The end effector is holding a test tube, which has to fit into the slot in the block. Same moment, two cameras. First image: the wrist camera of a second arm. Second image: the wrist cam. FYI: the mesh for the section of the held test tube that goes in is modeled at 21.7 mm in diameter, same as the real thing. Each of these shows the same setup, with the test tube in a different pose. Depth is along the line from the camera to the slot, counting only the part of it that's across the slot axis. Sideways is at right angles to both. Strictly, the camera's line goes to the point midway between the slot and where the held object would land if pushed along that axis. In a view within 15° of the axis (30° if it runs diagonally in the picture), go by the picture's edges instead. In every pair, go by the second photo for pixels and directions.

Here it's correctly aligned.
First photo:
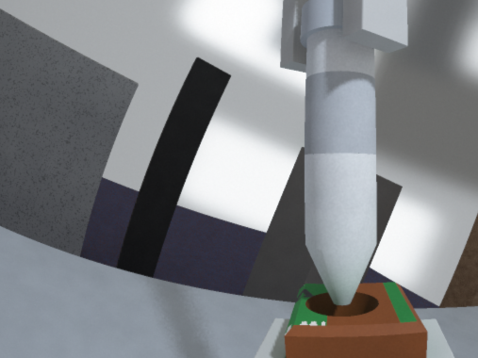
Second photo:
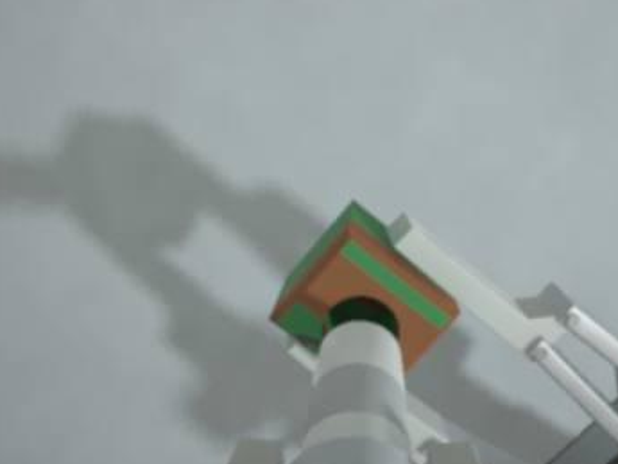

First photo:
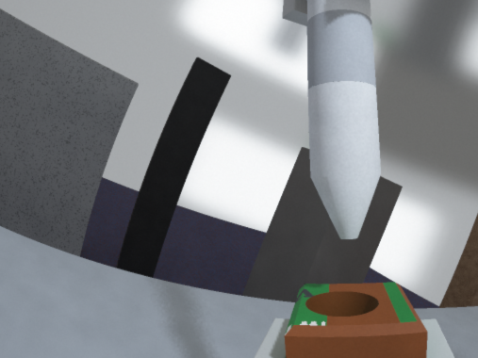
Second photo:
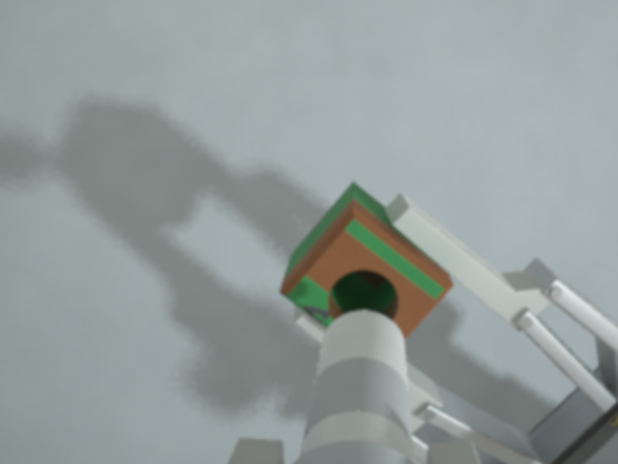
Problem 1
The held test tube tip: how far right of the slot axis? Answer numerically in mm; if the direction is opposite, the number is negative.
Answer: 0

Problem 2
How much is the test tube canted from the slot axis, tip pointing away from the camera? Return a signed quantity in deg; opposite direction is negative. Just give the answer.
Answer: -1

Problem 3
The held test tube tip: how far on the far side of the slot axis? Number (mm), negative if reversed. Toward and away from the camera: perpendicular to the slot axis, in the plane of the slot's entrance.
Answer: -3
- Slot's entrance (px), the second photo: (363, 302)
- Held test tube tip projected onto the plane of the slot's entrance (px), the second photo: (363, 294)
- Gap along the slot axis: 21 mm

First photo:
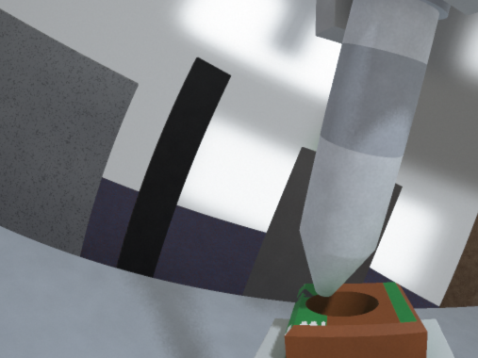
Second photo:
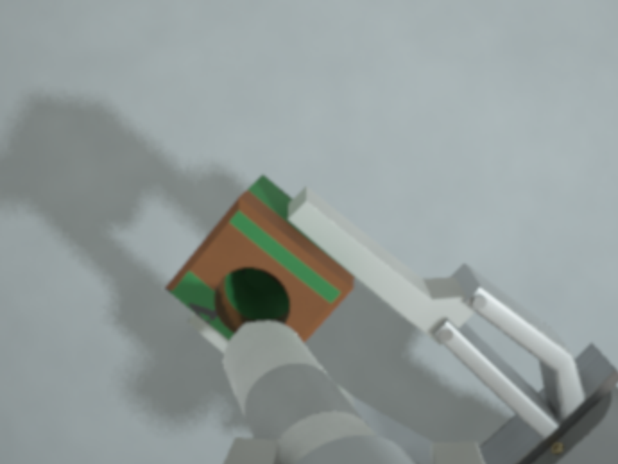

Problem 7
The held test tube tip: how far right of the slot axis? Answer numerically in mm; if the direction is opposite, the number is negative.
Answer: 3

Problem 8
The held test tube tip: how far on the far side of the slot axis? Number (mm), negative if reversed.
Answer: 6
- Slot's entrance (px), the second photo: (251, 303)
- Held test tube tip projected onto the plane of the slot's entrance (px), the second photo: (252, 324)
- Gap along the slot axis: 5 mm

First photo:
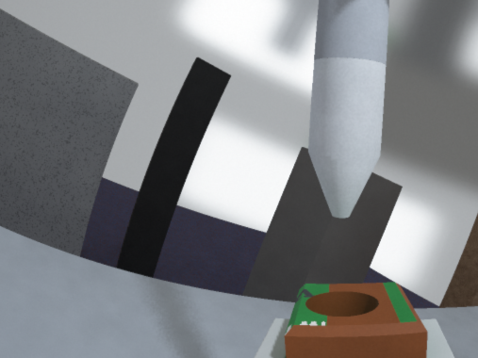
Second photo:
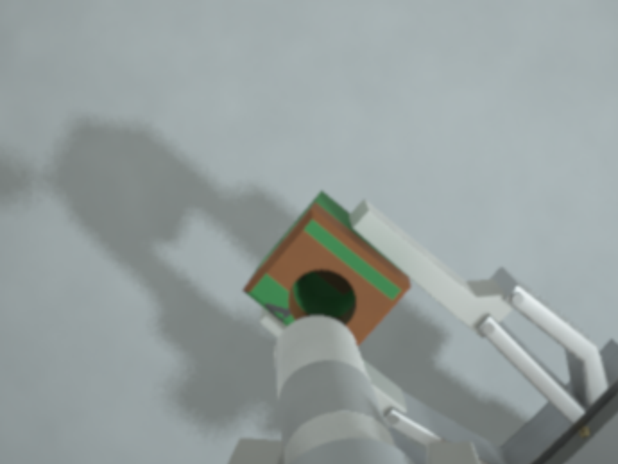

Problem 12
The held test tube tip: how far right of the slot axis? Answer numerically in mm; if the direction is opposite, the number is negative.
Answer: -2

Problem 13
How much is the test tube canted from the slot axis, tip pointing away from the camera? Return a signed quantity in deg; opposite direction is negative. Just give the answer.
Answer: -1

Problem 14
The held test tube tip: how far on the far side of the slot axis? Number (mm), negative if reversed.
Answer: -1
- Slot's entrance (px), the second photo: (322, 301)
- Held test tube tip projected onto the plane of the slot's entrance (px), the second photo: (316, 297)
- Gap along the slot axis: 28 mm
